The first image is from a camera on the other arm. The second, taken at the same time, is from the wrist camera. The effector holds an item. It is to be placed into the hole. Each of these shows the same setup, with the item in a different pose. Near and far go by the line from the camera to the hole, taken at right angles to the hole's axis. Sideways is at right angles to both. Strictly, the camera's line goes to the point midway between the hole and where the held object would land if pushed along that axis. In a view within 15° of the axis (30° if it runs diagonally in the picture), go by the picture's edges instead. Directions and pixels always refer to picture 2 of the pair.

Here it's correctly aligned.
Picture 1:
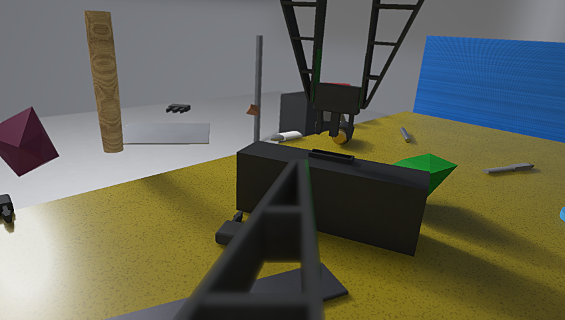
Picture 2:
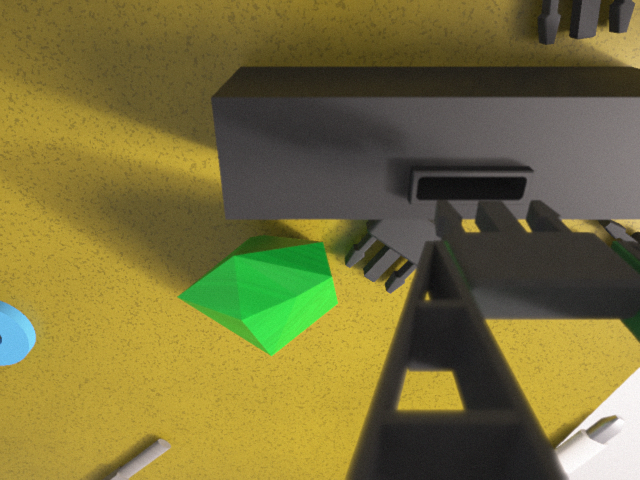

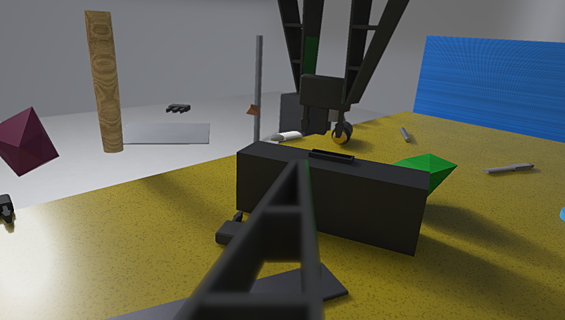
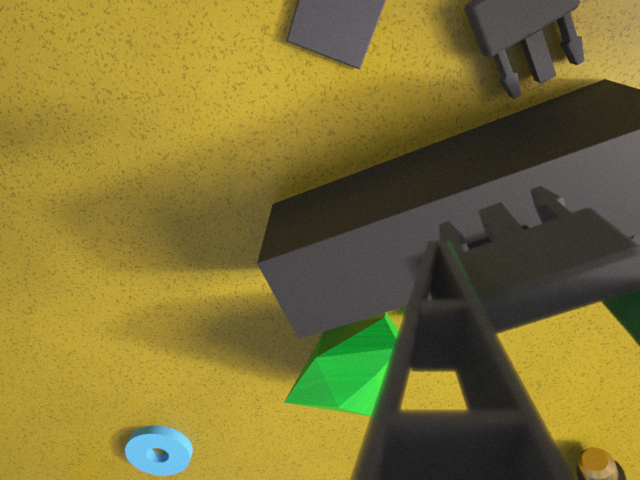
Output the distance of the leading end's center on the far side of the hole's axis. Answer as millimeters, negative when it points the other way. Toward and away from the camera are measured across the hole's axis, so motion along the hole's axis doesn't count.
-25.5

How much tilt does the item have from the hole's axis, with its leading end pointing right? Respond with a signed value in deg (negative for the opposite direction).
1

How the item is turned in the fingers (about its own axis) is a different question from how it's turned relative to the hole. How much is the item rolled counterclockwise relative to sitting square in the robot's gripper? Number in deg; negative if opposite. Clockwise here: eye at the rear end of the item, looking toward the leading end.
25

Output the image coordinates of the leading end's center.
(492, 215)

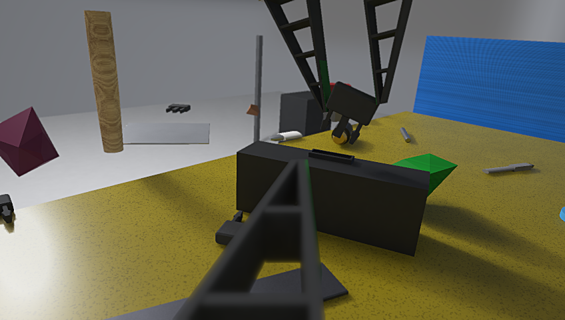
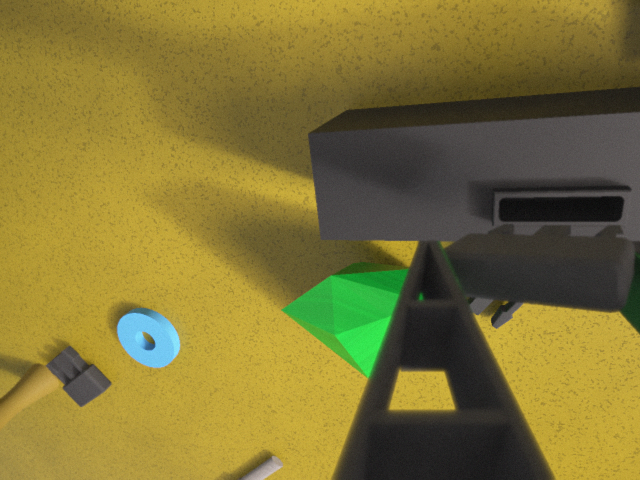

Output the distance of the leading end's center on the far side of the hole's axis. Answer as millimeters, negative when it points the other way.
0.7

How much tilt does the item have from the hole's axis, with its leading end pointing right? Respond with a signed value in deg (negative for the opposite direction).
14

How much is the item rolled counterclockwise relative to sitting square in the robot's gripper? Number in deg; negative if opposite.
8

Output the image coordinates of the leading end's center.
(557, 236)

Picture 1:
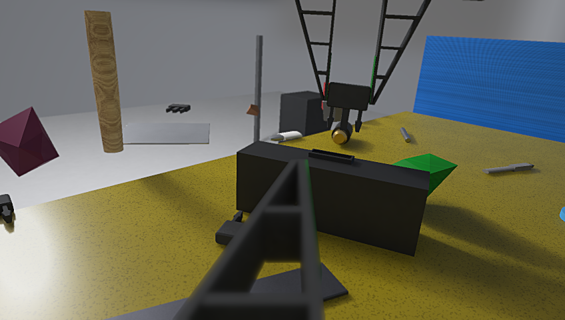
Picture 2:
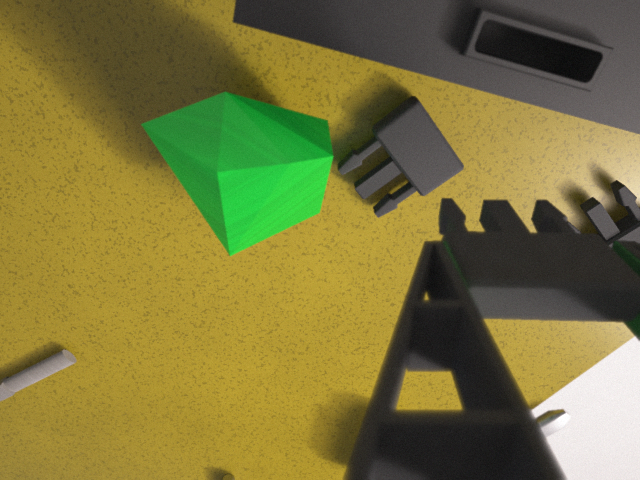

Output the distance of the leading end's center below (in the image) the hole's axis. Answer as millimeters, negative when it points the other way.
33.9

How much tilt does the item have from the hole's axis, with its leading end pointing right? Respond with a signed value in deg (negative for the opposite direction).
2

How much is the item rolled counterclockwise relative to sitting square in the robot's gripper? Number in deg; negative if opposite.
0

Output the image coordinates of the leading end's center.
(492, 209)

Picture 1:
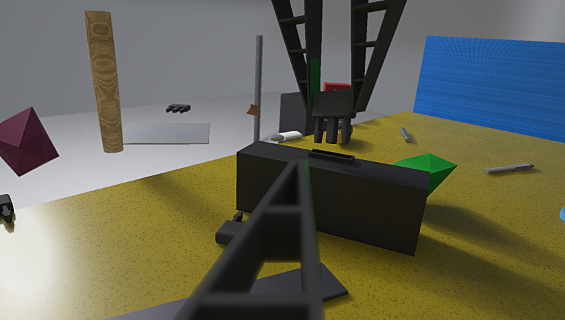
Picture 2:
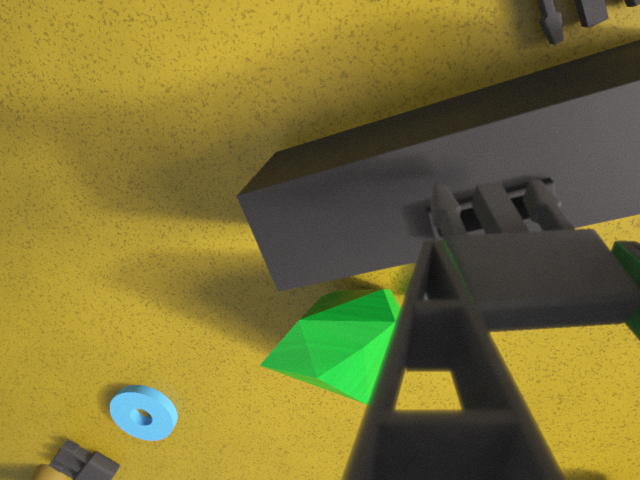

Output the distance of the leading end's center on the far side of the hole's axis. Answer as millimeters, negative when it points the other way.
-11.4

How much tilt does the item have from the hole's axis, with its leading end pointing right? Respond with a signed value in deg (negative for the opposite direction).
-2

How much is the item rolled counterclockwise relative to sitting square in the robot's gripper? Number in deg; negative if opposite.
0

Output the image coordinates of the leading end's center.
(484, 192)

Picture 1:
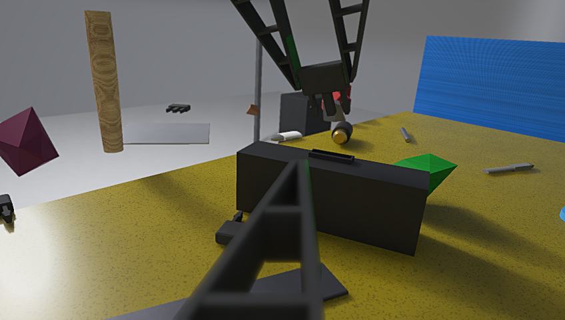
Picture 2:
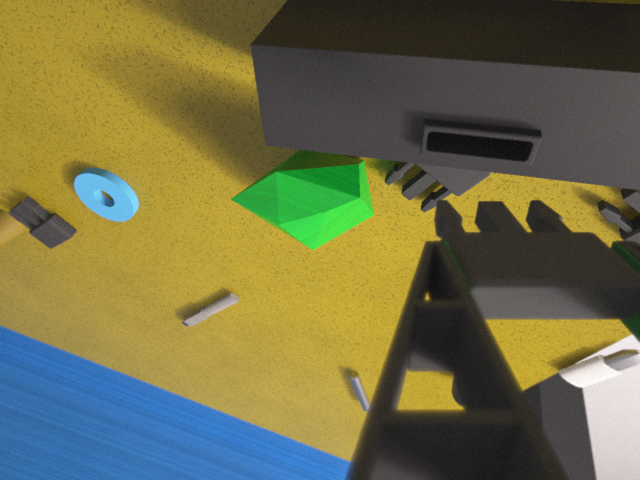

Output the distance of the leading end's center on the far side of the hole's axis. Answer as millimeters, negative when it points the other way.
-1.0

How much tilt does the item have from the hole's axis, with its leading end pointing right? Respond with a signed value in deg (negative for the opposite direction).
-17

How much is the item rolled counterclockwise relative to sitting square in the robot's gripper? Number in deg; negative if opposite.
0

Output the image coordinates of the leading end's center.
(487, 211)
